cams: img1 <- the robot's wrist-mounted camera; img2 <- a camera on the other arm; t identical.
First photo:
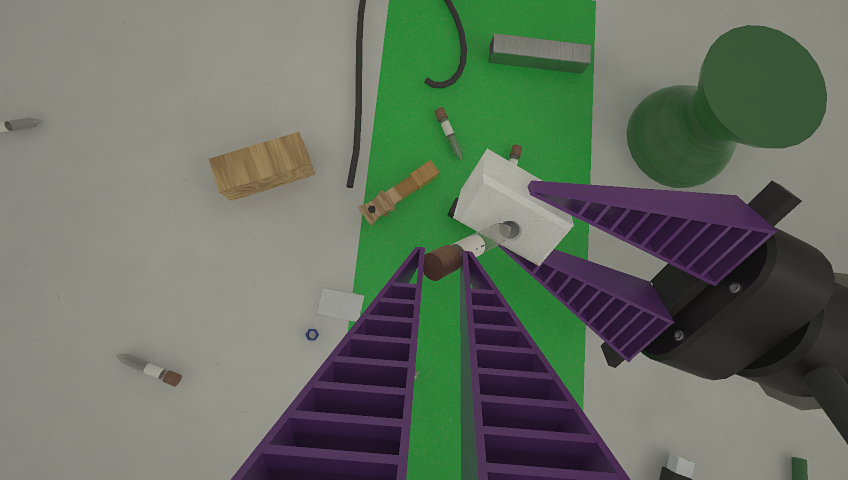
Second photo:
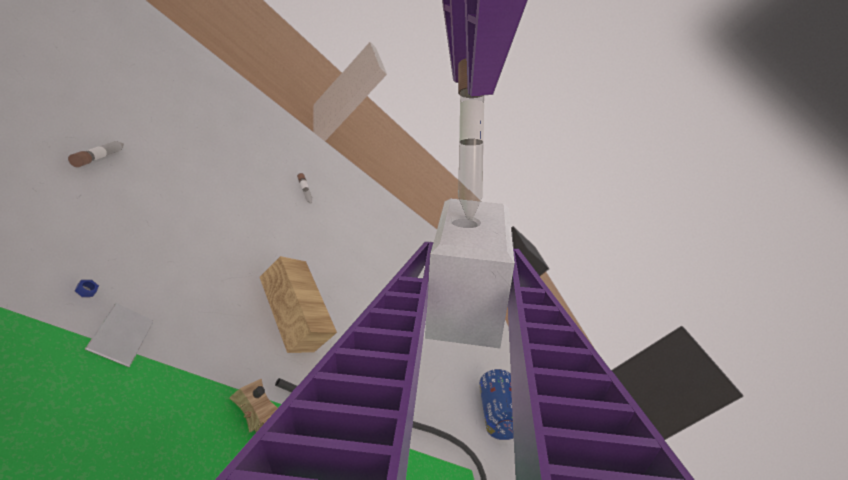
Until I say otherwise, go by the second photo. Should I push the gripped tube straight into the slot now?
Not yet. Swing the gripped tube's rear end 5° to the right and 29° toward the viewer, pivoting on its tip. Move the gripped tube 1 mm to the left and 1 mm toward the viewer. Then guide it straight in.
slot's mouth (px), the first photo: [509, 231]
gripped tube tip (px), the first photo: [509, 228]
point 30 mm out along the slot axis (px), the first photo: [507, 270]
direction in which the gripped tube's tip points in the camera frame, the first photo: [0.62, -0.26, 0.74]
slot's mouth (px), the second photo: [465, 221]
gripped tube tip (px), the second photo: [469, 219]
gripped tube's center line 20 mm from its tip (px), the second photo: [470, 160]
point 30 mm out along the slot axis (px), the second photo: [474, 130]
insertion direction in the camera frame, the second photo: [-0.05, 0.90, 0.44]
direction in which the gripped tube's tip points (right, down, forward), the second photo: [-0.03, 1.00, -0.06]
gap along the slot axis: 1 mm
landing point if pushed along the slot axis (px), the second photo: [469, 220]
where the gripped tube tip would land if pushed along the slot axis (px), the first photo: [509, 227]
